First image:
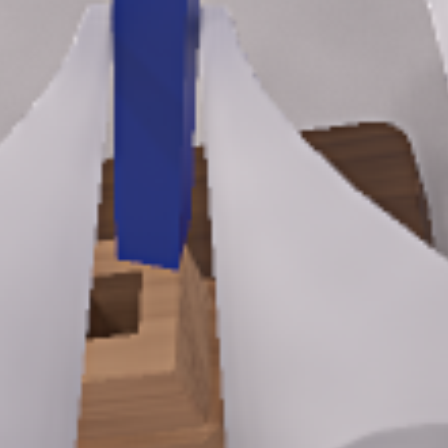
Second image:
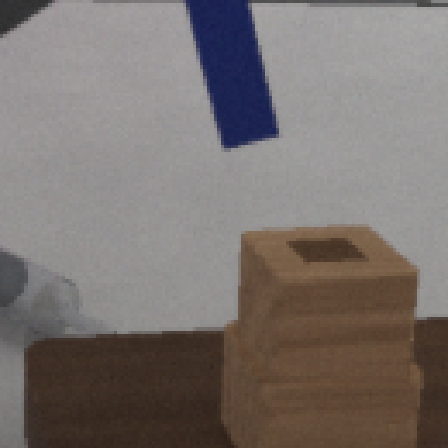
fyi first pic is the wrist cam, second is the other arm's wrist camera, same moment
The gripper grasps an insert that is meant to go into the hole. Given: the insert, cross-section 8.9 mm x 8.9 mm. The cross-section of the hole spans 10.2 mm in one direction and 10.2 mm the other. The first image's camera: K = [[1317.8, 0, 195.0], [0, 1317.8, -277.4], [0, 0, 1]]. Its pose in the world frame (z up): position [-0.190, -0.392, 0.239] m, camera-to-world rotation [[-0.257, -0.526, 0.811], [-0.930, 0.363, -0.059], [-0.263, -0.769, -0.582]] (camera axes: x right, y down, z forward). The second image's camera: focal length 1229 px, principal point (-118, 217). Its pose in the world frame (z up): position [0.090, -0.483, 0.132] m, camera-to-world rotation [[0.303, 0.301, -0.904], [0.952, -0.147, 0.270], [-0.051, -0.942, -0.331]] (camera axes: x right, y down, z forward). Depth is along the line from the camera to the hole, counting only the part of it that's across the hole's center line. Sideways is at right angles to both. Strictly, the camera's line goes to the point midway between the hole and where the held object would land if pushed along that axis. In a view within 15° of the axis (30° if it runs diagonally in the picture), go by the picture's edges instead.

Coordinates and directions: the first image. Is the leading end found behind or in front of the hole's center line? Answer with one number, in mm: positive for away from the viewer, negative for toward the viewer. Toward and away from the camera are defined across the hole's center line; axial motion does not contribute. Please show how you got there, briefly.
The first image: leading end at (153, 237), hole at (109, 305)
The second image: leading end at (247, 132), hole at (326, 250)
Let g be the gap along the axis, d the offset away from the first image's camera, and s the offset to the right in the first image
s ≈ 10.3 mm
In the first image it looks 3.9 mm out along the axis: 0.56 g + 0.83 d - 0.03 s = 3.9
In the second image it looks 18.0 mm out along the axis: 0.94 g - 0.22 d - 0.27 s = 18.0
Solving: g = 20.1 mm, d = -8.5 mm
Answer: -8.5
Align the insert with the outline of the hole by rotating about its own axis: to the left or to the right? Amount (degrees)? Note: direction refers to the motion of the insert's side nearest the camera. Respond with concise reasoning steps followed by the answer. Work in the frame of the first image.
Across its leading end, its midline runs from (123, 231) to (184, 243)
Matched to the hole, that would run from (122, 236) to (185, 239)
So it's rolled about 9° to the left
Answer: Right, 9°
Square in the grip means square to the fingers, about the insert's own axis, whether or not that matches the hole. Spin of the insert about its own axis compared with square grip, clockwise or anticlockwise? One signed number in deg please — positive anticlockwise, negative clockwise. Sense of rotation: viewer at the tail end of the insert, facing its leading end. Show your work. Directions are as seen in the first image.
Across its leading end, its midline runs from (123, 231) to (184, 243)
Square in the fingers, that would run from (122, 237) to (185, 237)
So it's rolled about 12° clockwise
Answer: -12
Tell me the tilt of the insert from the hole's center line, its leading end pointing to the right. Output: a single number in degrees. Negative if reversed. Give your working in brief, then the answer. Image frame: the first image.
Leading end at (153, 237)
30 mm back along its center line: (156, 91)
If it were straight, that would be at (87, 110)
The difference has a component of 68.5 px to the right
At about 7.93 px/mm, that's 68.5 / 7.93 = 8.6 mm
Its tail end leans asin(8.6 / 30) = 17° that way, so its leading end points to the left
Answer: -17
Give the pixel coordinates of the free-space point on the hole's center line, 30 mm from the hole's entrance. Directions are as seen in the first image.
(44, 195)
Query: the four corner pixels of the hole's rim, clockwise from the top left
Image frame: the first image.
(80, 277), (142, 270), (138, 333), (74, 341)
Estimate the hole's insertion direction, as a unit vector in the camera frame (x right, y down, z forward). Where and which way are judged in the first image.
[0.26, 0.77, 0.58]
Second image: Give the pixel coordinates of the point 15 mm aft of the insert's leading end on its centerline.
(227, 47)
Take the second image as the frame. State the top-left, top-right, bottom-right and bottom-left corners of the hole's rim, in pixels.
(285, 240), (345, 237), (369, 259), (305, 262)
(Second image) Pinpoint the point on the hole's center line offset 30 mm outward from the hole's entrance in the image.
(339, 71)
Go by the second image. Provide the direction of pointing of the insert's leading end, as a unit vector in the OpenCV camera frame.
[0.33, 0.86, 0.39]
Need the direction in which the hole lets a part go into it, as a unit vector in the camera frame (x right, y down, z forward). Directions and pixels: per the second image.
[0.05, 0.94, 0.33]
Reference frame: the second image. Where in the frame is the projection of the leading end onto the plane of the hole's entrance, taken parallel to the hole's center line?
(242, 249)
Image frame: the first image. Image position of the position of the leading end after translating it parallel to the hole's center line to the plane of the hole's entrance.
(191, 310)
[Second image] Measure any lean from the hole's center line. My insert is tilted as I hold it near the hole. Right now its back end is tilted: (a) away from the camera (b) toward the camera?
b
